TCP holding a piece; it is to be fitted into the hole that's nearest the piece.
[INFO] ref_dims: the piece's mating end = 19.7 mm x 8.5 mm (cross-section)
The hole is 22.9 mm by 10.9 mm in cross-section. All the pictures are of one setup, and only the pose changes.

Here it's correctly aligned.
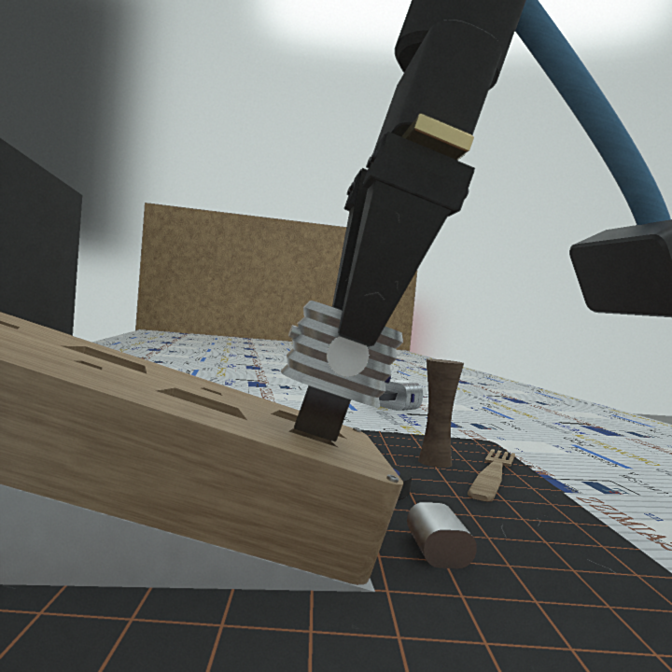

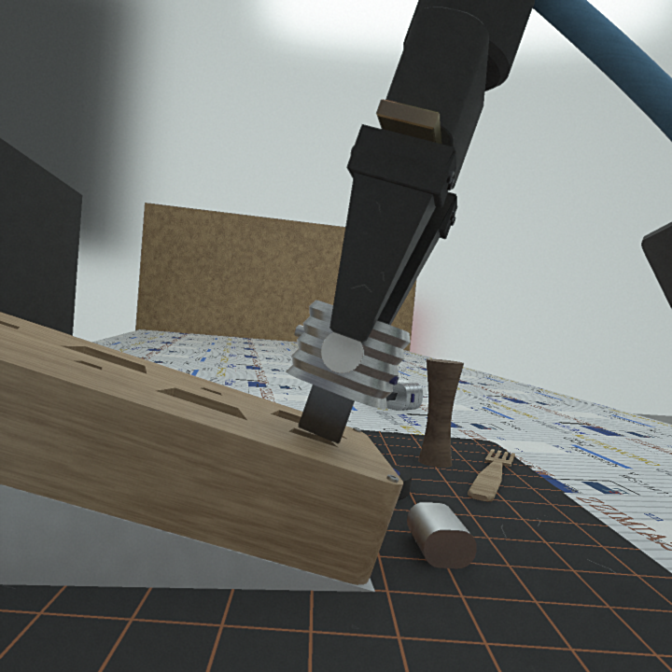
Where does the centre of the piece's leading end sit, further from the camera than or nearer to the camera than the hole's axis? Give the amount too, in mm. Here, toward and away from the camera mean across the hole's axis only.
Nearer, 3 mm
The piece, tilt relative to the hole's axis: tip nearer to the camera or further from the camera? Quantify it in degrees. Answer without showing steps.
Further, 1°

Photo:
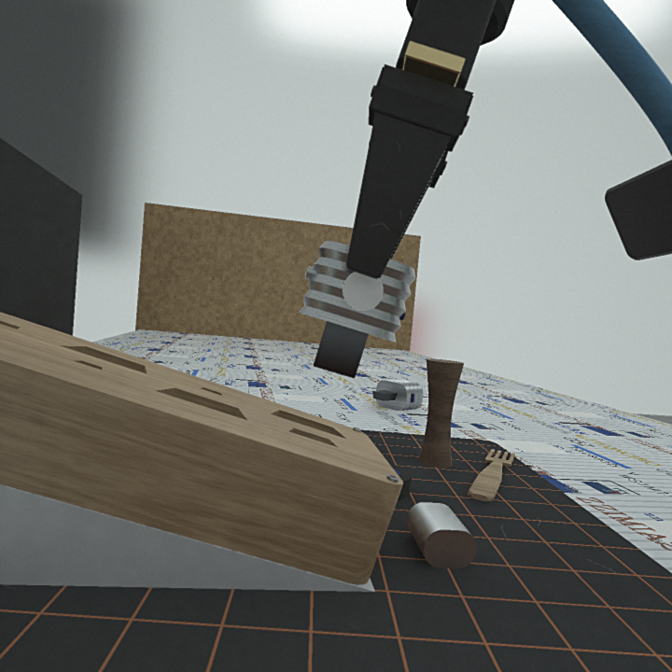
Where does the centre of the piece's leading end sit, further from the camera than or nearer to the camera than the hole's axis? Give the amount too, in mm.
Further, 8 mm
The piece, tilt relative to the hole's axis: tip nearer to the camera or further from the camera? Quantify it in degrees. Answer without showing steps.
0°
